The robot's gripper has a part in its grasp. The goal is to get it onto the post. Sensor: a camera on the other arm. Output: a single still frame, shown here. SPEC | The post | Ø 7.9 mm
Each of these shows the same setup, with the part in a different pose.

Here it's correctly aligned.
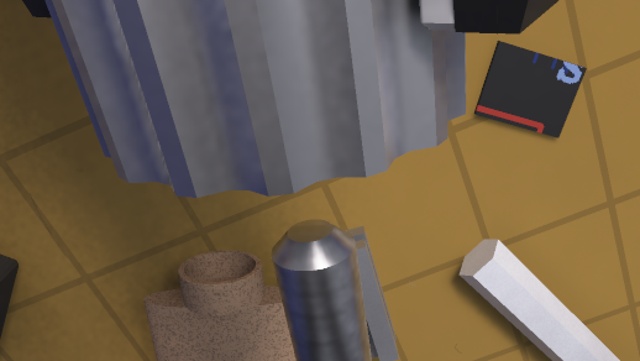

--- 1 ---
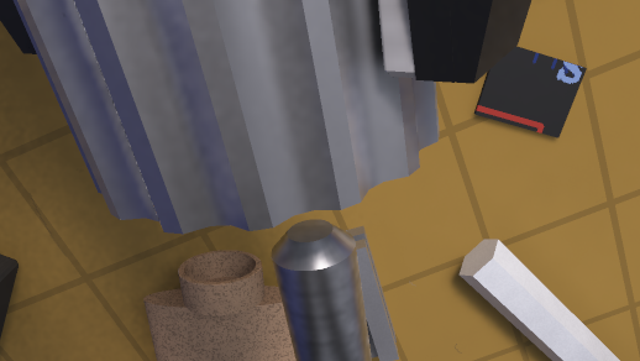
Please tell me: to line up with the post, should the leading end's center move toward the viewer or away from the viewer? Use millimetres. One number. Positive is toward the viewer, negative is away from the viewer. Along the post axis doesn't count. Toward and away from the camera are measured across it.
1.5

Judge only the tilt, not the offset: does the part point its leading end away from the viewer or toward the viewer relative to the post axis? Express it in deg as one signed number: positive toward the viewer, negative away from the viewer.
0.0
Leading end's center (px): [271, 147]
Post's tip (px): [310, 230]

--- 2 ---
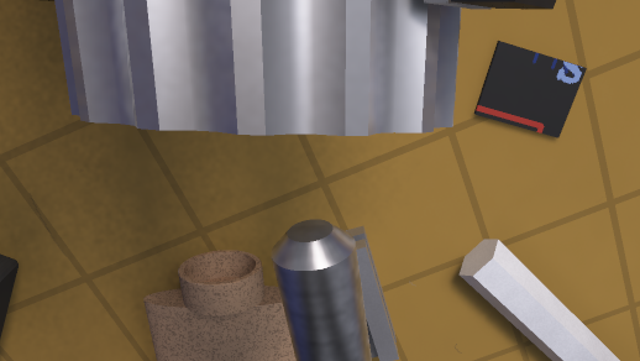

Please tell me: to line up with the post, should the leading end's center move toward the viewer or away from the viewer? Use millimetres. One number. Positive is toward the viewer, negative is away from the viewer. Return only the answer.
-0.8

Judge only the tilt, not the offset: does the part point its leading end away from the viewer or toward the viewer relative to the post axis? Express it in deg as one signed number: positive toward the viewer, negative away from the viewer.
14.3
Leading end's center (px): [272, 117]
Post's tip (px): [310, 230]
